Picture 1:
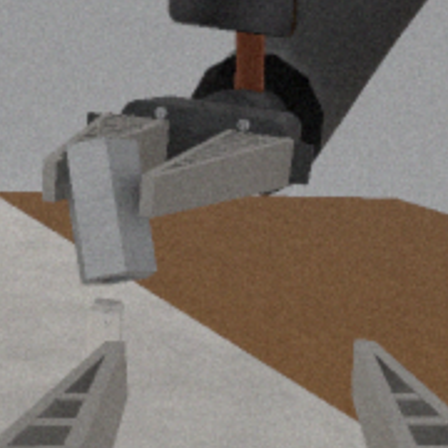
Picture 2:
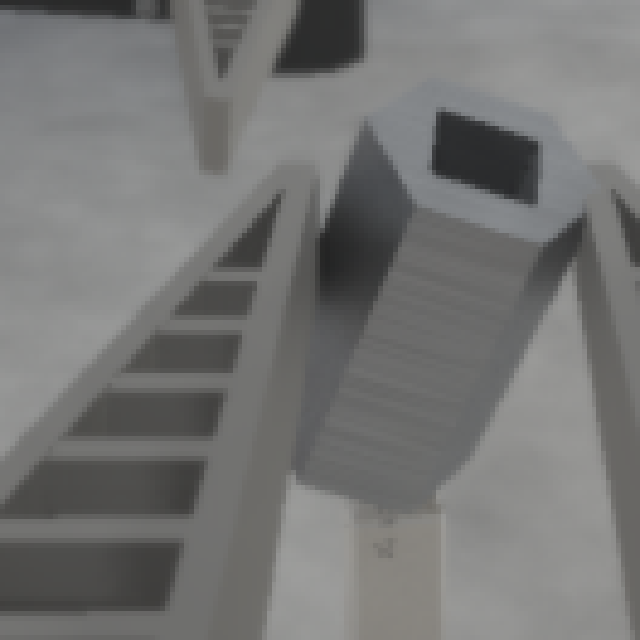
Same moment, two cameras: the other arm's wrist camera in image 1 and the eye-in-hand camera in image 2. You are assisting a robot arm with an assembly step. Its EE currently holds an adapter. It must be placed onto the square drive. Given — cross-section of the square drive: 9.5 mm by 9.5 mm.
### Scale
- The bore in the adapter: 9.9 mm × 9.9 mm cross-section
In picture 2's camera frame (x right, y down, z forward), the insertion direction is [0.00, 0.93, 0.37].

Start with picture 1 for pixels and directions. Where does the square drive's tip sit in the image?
(106, 301)

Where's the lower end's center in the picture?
(118, 278)

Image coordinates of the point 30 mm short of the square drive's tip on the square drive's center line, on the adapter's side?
(113, 194)

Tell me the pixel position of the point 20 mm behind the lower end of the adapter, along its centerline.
(107, 207)

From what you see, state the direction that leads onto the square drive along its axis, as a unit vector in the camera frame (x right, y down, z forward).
[-0.13, 0.93, 0.35]

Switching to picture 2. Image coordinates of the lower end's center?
(364, 429)

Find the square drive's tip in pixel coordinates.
(392, 481)

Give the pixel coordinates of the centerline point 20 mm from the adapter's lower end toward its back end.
(427, 288)

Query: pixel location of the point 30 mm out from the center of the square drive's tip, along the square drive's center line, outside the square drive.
(387, 207)

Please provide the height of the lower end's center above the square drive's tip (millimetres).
6.7

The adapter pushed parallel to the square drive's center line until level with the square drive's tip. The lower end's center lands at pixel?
(365, 488)

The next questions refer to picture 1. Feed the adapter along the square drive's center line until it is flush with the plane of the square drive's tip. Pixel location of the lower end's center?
(117, 302)

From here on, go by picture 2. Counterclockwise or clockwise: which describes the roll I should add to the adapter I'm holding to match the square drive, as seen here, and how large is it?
Counterclockwise, 12°.

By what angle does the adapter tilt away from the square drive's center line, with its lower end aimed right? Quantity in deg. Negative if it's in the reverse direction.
-18

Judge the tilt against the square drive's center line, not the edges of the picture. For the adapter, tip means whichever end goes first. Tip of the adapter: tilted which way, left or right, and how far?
18° to the left

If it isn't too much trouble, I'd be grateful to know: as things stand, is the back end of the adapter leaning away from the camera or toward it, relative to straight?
Toward
